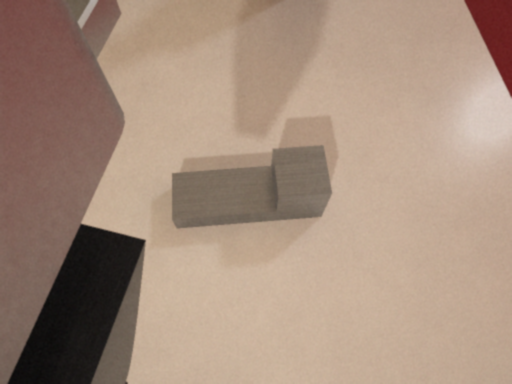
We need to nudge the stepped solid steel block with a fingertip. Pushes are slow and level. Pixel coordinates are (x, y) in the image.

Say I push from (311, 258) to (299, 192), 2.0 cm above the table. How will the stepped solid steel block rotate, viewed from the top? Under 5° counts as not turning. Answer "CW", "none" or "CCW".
CCW
